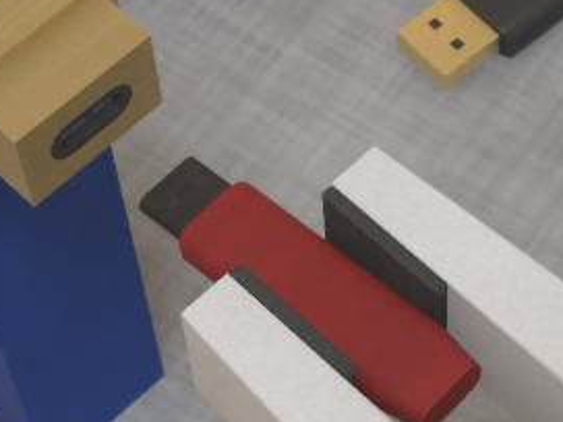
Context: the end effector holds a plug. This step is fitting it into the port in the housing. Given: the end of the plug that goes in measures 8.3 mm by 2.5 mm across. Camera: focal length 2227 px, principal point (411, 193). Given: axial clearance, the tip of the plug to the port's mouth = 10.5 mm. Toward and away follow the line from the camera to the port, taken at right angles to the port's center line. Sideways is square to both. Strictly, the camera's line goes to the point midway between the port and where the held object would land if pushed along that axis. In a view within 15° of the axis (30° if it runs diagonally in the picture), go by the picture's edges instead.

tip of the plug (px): (165, 182)
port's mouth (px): (91, 121)
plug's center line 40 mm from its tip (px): (449, 397)
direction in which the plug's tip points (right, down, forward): [-0.74, -0.53, 0.42]
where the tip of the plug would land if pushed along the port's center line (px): (99, 124)
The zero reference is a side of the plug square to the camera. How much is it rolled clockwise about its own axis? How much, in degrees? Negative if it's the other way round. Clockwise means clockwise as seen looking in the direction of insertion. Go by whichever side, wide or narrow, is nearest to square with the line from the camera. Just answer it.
21
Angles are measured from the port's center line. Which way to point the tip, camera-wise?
Toward the camera.
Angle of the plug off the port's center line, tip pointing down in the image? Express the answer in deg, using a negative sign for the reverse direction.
4
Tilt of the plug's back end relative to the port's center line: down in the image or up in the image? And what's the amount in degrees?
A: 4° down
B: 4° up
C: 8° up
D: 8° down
B
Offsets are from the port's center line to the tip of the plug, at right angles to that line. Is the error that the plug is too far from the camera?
Yes
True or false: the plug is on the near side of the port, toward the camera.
False
